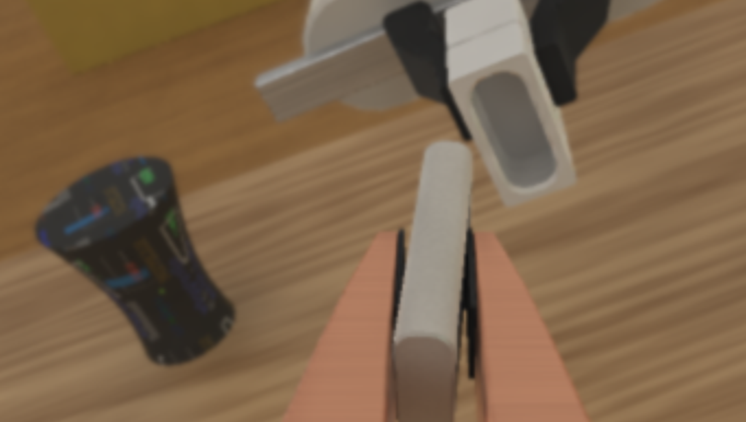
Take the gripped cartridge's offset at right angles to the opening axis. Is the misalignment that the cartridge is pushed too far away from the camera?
No
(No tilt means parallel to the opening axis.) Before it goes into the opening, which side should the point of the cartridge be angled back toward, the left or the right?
It should be angled back toward the left.
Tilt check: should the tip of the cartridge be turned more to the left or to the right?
left
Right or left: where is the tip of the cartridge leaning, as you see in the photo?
right
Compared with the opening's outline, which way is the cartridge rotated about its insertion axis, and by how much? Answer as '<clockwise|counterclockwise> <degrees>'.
clockwise 24
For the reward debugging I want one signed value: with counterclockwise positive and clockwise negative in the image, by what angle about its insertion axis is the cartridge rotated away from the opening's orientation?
-24°
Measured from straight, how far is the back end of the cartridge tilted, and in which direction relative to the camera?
2°, away from the camera
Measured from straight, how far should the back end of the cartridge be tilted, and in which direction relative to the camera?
2°, toward the camera
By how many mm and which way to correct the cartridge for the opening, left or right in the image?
13.2 mm right
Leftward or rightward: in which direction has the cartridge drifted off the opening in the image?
Leftward
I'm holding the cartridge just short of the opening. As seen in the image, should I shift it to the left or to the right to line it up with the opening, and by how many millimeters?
To the right, 13.2 mm
